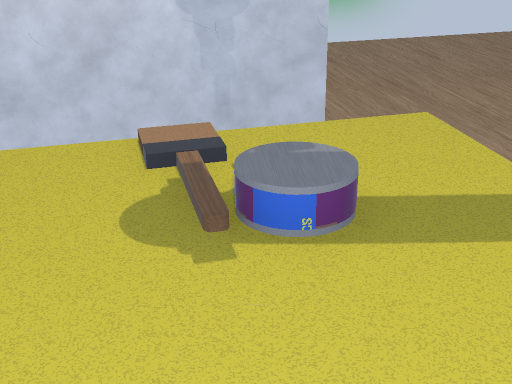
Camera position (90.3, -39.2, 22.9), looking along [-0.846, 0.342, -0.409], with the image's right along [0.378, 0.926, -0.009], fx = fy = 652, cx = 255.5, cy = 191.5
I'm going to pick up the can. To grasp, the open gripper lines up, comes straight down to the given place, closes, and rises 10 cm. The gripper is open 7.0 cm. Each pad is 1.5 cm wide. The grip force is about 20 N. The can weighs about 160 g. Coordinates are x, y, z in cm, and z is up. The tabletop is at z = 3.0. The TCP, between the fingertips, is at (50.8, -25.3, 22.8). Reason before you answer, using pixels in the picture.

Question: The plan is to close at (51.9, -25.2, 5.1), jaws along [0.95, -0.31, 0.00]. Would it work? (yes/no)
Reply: Open fingertips: (233, 167) and (237, 208)
Their height above the table: 2.1 cm
Way in: clear.
The fingers overlap it by 1.4 cm from their tips.
They meet a corner or a slope.
That's too steep for friction to hold.
Answer: no
